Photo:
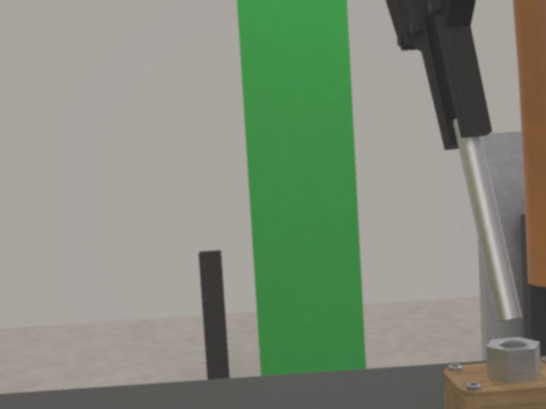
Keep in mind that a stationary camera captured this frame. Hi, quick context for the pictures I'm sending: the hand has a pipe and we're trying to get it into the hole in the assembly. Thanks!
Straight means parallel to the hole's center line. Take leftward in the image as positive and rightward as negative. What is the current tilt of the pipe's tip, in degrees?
-10.4°
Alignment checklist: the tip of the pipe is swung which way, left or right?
right
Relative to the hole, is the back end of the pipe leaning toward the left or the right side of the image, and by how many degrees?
Toward the left side, 10.4 degrees
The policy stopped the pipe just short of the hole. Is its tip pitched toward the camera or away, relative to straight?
Its tip is pitched toward the camera.
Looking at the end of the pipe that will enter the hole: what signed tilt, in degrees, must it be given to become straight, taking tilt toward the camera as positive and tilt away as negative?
-16.8°
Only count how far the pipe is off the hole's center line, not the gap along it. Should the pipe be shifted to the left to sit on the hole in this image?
No
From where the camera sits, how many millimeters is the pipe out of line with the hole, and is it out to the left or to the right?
1.0 mm, to the left
